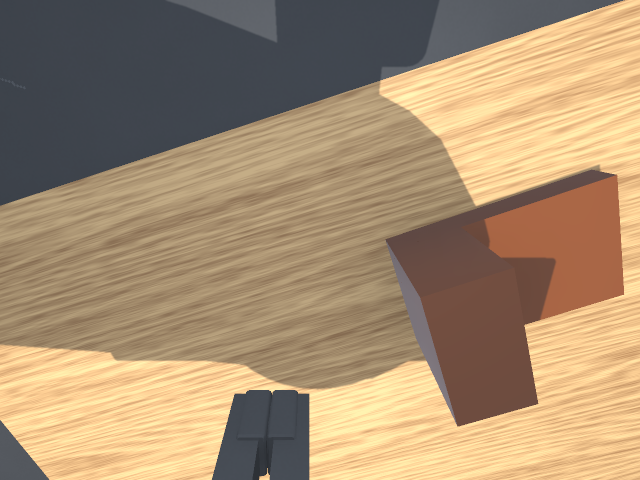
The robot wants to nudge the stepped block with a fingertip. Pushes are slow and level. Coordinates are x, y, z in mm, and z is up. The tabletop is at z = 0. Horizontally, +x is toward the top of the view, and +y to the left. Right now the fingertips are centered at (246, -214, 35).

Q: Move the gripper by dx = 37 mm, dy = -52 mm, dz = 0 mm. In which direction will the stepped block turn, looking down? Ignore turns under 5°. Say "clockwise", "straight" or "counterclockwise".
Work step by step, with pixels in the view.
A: The push goes from (272, 408) to (459, 299).
In the view, it goes mostly right.
The center of mass is at (483, 291). Projected to the push's height, it's at (515, 323).
The push's line passes above the center of mass.
Pushing right, above the center of mass, turns it clockwise.
Answer: clockwise
